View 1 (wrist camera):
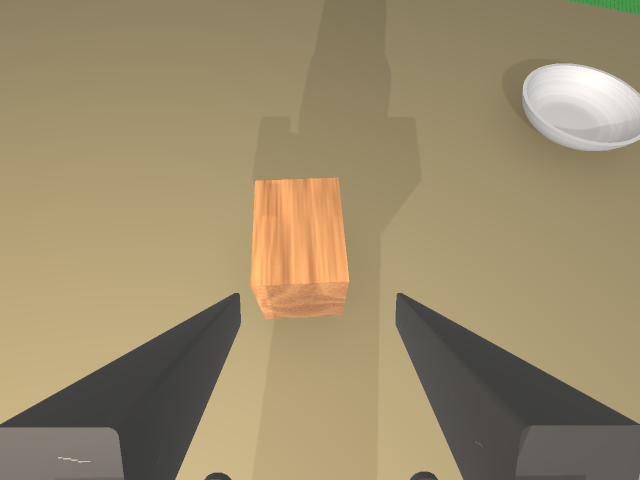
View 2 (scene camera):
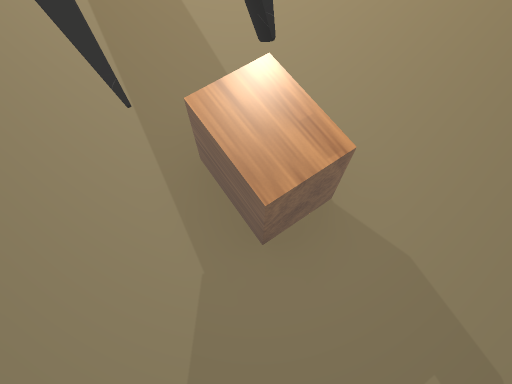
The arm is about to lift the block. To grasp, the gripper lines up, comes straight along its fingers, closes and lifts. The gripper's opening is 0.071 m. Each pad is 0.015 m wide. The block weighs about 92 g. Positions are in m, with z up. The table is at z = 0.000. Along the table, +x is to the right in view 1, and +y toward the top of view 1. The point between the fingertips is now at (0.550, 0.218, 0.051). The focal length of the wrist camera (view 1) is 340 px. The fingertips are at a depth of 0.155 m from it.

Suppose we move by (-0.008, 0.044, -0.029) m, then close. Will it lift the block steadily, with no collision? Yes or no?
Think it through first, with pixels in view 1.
Open fingertips: (244, 251) and (364, 251)
Their height above the table: 0.022 m
Way in: clear.
The fingers overlap it by 0.047 m from their tips.
Width at the pads: 0.046 m
Once gripped, the pads press on it head-on.
Weight: about 92 g
Center of mass: (300, 251)
The pads can hold that.
Answer: Yes

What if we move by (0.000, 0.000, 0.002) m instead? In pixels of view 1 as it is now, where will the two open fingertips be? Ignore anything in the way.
(239, 307) and (396, 307)

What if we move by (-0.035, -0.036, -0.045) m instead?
(182, 401) and (319, 400)

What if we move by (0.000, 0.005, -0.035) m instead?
(253, 320) and (382, 319)
